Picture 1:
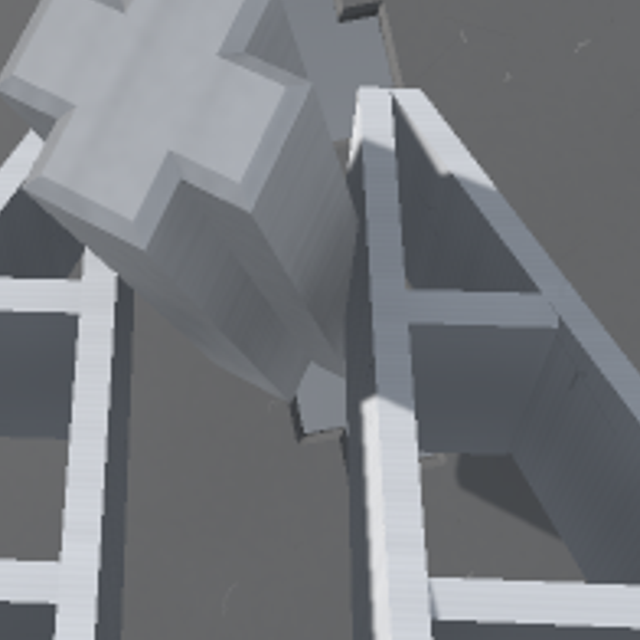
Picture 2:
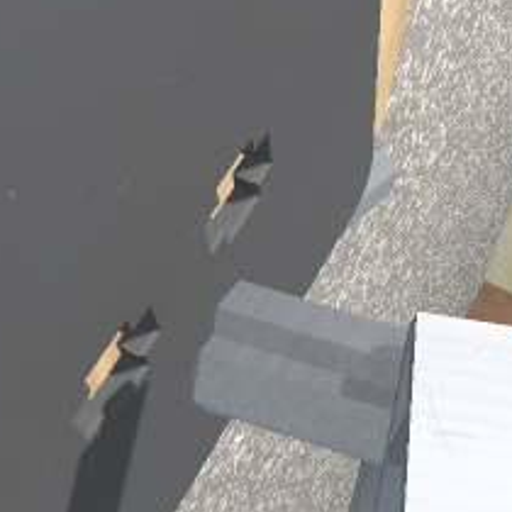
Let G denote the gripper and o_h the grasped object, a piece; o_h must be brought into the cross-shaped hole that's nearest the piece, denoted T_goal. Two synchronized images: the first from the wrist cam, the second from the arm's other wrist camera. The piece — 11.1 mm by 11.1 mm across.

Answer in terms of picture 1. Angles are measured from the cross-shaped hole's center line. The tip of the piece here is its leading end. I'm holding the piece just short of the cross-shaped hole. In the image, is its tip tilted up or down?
Down
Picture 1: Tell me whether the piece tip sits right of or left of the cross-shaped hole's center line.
Left
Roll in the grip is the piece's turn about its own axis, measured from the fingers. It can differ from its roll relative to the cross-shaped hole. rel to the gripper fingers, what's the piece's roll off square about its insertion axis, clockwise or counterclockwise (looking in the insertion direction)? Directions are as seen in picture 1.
clockwise
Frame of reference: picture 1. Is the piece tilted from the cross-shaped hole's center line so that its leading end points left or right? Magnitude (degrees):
Right, 4 deg
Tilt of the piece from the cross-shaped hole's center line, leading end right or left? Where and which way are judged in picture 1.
Right
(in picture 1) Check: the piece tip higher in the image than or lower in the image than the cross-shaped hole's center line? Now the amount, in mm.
Higher, 4.7 mm
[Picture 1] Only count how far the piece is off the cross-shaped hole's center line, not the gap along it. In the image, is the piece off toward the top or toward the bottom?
Top
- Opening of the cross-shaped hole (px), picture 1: (376, 378)
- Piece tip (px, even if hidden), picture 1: (291, 306)
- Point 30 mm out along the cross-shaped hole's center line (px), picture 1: (386, 399)
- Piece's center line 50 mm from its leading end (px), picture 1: (158, 98)
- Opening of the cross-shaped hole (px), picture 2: (119, 373)
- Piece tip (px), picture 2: (214, 342)
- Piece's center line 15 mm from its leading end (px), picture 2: (370, 390)
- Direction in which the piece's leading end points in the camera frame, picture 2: [-0.95, -0.27, 0.14]
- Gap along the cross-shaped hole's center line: 7.6 mm
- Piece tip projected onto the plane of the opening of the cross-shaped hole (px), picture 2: (144, 306)
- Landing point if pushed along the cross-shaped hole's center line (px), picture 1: (295, 306)
